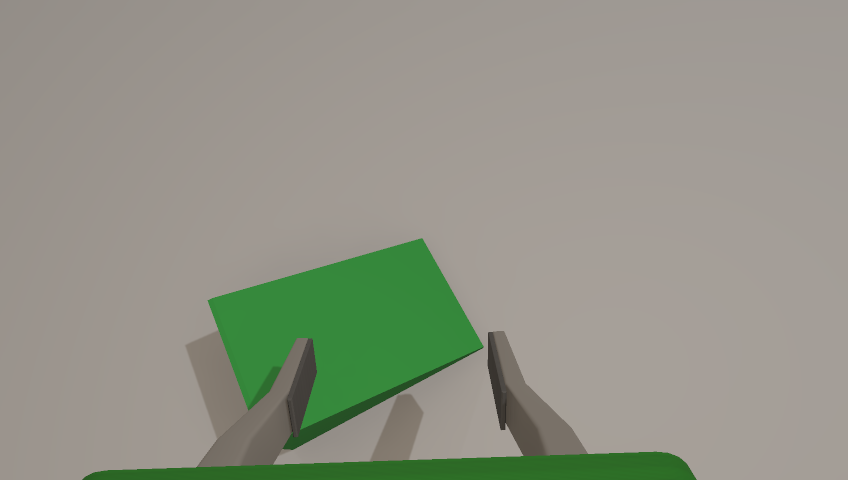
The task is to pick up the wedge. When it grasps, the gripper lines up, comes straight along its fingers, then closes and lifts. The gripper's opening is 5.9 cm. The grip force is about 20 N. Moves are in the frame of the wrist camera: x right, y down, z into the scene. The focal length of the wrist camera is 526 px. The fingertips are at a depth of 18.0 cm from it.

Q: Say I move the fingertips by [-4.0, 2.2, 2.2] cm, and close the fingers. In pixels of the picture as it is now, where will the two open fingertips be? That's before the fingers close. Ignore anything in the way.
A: [222, 399] and [376, 394]

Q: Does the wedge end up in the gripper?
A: No

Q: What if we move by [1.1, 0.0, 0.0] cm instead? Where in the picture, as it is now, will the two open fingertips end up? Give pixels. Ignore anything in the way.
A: [348, 355] and [521, 349]

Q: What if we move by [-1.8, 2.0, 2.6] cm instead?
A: [282, 391] and [433, 386]
